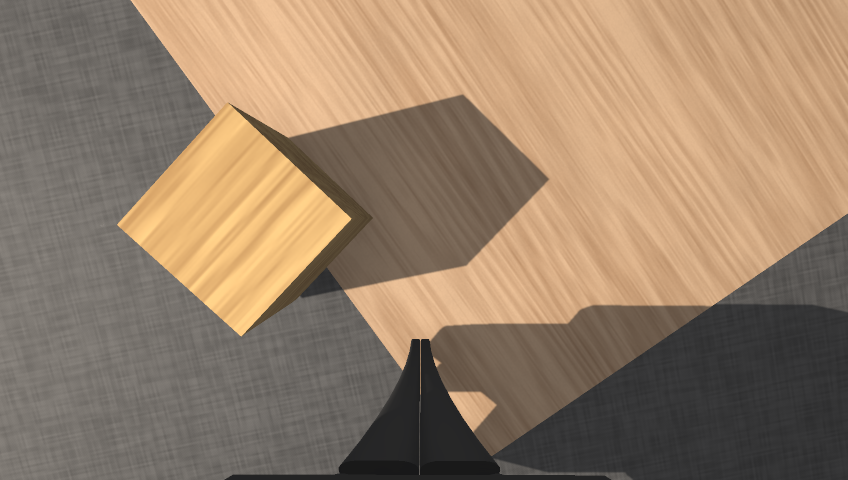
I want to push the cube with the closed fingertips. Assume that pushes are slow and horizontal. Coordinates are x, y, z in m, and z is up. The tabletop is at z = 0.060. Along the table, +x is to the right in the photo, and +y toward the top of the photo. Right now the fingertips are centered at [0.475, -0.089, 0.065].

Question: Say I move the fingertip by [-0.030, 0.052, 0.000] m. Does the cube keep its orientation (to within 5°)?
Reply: No

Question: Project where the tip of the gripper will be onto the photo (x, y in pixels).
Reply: [337, 203]
